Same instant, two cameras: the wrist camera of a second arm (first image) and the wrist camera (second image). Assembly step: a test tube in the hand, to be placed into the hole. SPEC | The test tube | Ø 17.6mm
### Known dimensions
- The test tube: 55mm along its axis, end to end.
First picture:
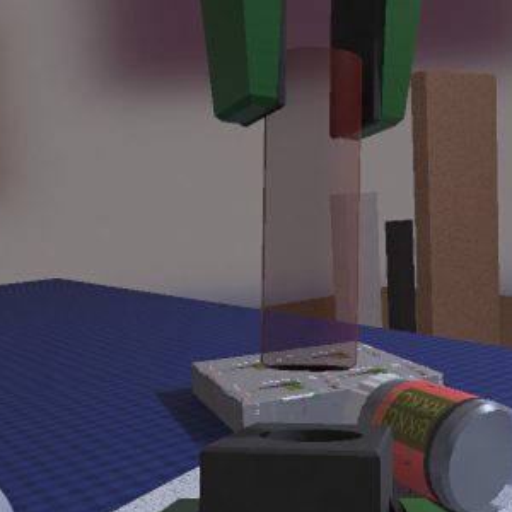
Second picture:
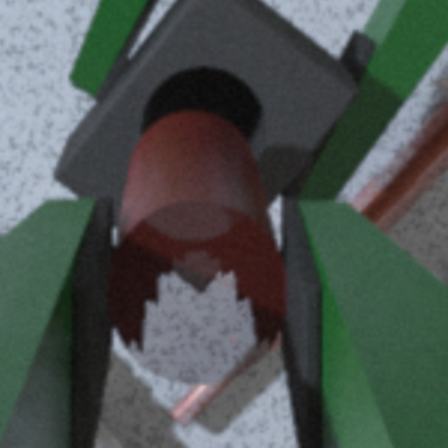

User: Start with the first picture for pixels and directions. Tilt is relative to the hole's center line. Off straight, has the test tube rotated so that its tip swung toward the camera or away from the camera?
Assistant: Away from the camera
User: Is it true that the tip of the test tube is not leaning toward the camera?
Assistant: Yes
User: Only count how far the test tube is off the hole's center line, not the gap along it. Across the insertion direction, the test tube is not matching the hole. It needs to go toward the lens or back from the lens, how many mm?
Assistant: Toward the lens, 3.8 mm.
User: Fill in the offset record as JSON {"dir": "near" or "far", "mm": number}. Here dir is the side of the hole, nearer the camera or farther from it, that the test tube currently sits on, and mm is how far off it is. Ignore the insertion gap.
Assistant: {"dir": "far", "mm": 3.8}
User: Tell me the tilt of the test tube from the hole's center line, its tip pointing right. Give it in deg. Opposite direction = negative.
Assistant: -1
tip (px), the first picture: (308, 367)
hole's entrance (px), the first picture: (311, 435)
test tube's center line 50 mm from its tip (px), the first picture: (313, 92)
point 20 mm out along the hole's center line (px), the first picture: (310, 321)
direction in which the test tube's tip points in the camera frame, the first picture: [-0.02, 1.00, 0.01]
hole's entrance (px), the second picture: (203, 129)
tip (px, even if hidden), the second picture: (193, 174)
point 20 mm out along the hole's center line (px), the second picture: (204, 163)
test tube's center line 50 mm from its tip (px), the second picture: (196, 276)
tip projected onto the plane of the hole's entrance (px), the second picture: (193, 153)
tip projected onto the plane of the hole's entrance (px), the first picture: (308, 432)
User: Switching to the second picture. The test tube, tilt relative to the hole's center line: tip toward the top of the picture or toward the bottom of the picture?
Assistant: down
